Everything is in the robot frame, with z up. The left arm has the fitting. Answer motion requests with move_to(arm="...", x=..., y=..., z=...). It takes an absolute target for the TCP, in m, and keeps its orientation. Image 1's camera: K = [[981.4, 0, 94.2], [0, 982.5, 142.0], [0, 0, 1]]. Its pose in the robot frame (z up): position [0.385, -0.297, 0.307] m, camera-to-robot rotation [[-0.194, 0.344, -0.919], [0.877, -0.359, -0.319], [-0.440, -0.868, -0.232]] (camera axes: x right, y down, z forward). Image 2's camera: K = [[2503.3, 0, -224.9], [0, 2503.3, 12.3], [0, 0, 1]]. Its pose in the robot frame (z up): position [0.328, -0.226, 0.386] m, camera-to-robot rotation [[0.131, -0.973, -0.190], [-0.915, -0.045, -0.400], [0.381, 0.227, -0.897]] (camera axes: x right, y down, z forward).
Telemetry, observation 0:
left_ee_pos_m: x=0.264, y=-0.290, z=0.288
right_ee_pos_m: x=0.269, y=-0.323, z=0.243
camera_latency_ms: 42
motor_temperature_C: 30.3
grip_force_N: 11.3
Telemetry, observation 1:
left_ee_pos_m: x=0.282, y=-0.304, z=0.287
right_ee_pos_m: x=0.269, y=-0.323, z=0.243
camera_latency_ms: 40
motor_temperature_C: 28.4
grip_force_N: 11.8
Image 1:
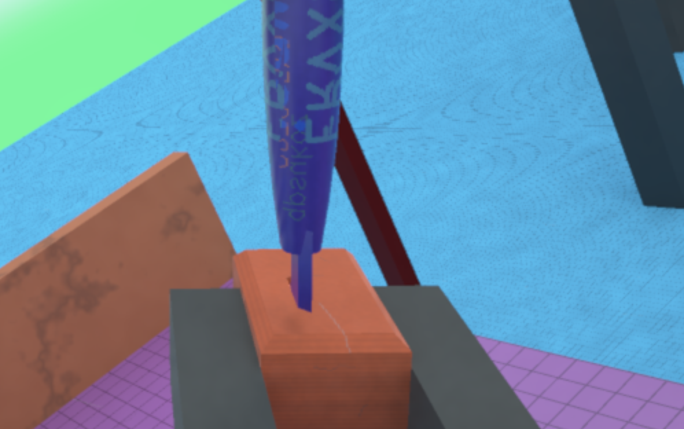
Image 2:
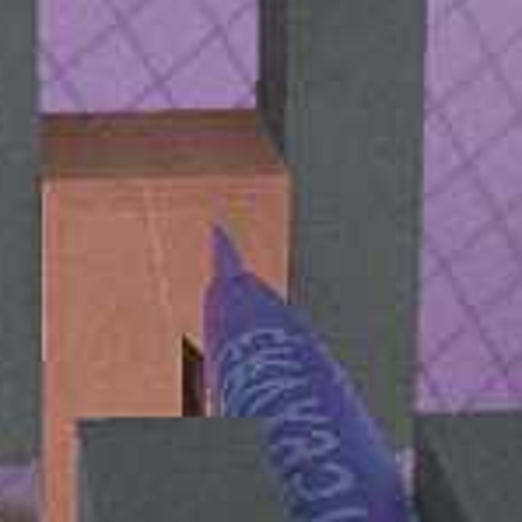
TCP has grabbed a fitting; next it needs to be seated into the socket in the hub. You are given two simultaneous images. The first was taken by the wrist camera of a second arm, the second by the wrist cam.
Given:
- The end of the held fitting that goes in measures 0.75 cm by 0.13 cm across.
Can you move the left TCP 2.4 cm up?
move_to(arm="left", x=0.282, y=-0.304, z=0.311)
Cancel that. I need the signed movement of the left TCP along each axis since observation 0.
x=0.018, y=-0.014, z=-0.001
